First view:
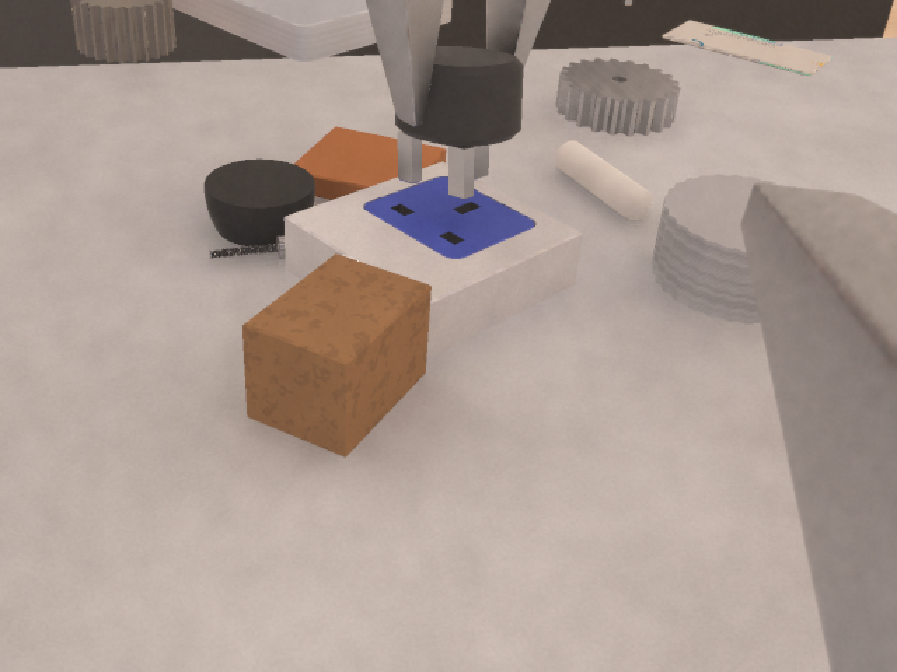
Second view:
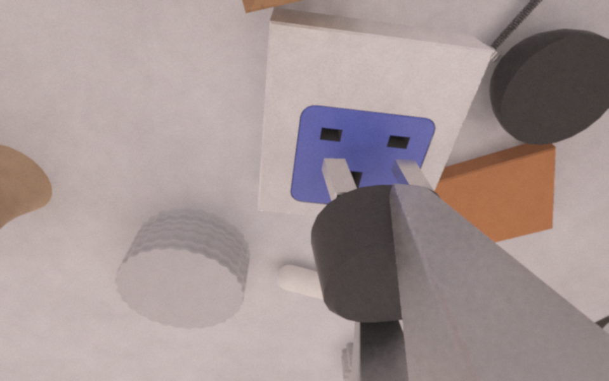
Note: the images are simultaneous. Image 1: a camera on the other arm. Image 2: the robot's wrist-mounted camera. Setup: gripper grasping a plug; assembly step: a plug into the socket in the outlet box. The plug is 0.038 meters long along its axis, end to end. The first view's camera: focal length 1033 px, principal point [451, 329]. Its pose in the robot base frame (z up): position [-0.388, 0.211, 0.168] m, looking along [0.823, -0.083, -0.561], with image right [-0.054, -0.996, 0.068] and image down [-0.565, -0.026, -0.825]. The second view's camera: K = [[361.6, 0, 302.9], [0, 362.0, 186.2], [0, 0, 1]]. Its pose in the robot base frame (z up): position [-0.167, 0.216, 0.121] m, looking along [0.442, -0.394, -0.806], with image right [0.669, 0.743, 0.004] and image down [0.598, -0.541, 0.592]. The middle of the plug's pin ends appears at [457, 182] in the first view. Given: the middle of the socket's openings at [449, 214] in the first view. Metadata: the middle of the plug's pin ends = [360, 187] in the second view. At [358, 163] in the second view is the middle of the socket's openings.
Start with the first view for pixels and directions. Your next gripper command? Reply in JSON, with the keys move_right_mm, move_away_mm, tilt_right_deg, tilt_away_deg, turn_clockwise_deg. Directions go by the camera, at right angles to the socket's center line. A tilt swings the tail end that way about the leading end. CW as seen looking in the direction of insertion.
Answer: {"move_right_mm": -1.7, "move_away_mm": -1.7, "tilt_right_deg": 4, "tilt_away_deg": -9, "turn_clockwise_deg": 0}
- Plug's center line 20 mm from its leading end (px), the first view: [458, 117]
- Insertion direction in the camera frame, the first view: [-0.07, 0.82, 0.56]
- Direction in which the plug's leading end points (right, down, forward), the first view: [-0.01, 0.91, 0.42]
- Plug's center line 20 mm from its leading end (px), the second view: [380, 234]
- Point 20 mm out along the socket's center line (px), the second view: [367, 200]
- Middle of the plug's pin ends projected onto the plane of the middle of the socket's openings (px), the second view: [356, 169]
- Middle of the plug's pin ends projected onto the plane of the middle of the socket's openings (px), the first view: [455, 212]
